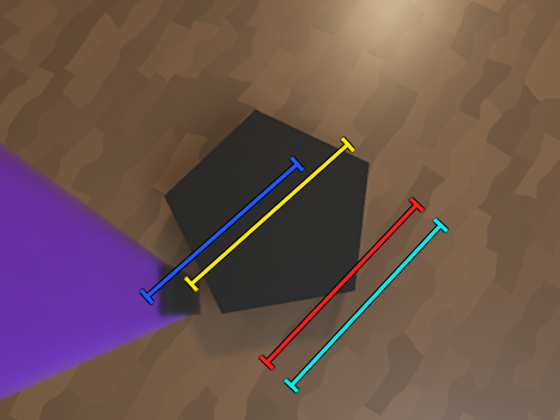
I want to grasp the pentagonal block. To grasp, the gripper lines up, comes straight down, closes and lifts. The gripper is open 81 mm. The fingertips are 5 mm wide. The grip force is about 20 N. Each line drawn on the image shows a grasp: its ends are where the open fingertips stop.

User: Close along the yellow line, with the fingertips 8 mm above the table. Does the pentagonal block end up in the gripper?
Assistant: Yes.
